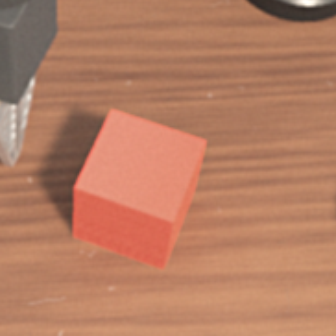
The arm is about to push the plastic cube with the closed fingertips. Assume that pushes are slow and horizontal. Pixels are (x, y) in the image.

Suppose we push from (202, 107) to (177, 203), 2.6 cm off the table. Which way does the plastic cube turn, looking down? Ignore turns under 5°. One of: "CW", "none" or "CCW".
CW
